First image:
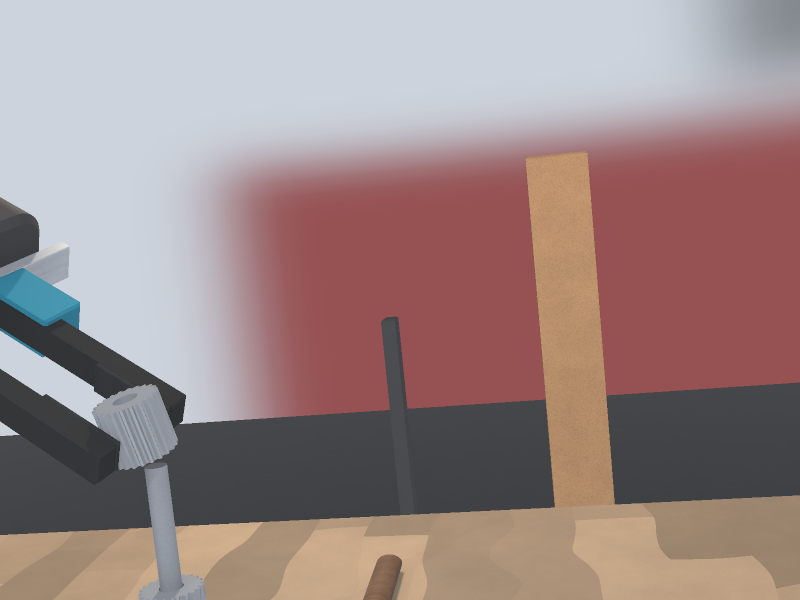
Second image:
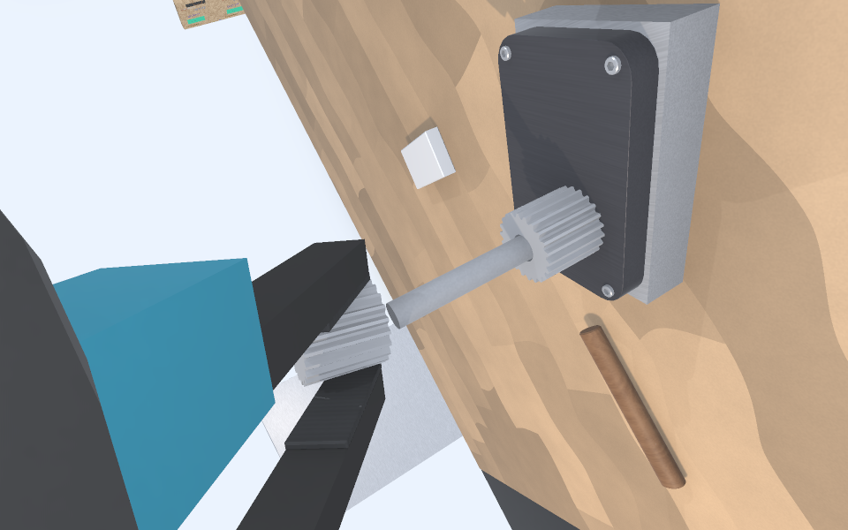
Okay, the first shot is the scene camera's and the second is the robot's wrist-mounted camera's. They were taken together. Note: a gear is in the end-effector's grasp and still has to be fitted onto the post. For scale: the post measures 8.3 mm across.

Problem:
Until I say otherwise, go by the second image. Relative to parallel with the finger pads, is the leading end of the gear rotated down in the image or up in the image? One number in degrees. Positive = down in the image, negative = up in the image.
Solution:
0
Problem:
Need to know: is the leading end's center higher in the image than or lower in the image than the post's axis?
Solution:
Higher
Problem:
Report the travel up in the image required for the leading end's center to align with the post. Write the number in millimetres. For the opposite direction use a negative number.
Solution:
-1.8
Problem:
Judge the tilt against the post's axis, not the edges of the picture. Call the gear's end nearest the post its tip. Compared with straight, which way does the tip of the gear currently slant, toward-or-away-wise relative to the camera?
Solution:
Away from the camera
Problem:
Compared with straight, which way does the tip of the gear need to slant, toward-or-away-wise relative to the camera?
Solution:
Toward the camera
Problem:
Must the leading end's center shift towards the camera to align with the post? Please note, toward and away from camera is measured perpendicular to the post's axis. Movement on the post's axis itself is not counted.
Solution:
No
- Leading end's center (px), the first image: (146, 452)
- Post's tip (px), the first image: (155, 465)
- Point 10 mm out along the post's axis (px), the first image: (152, 439)
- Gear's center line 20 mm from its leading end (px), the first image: (127, 405)
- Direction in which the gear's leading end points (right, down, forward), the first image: [0.28, 0.92, 0.28]
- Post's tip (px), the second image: (392, 316)
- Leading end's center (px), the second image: (373, 319)
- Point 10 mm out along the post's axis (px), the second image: (361, 332)
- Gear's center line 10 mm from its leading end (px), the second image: (339, 328)
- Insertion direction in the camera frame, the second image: [0.85, -0.43, 0.31]
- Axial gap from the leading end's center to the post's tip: 5.7 mm
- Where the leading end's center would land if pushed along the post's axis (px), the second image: (391, 309)
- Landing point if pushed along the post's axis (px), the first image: (148, 467)
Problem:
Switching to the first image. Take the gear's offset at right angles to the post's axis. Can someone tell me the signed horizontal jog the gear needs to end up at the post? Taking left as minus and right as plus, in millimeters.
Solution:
+2.7 mm
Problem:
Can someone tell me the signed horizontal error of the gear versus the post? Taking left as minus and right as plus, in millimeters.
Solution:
-2.7 mm
